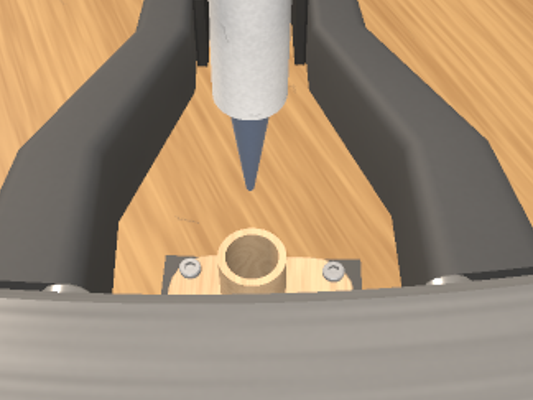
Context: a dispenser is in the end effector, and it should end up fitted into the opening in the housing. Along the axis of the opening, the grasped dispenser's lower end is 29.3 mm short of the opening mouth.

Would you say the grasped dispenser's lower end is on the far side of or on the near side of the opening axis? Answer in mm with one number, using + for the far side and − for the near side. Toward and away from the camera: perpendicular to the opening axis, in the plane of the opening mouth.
-2
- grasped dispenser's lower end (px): [250, 187]
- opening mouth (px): [251, 256]
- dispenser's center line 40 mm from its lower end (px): [249, 43]
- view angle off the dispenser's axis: 37°
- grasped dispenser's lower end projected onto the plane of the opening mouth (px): [252, 262]
